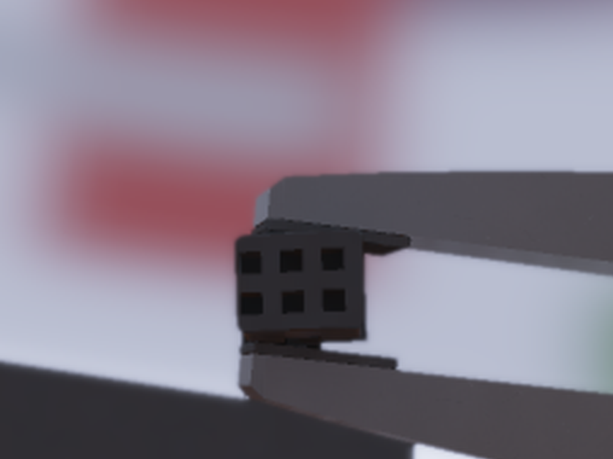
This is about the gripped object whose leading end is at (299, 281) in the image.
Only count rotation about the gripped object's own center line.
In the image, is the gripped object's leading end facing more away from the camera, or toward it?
toward

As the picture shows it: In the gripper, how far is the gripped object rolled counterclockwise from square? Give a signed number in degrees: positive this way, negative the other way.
8

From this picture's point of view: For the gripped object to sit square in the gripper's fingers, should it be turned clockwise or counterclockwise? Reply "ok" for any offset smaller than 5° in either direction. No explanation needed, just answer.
clockwise

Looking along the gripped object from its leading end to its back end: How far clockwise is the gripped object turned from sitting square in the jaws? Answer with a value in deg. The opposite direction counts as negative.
-8

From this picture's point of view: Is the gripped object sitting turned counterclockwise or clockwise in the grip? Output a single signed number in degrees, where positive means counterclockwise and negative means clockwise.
8
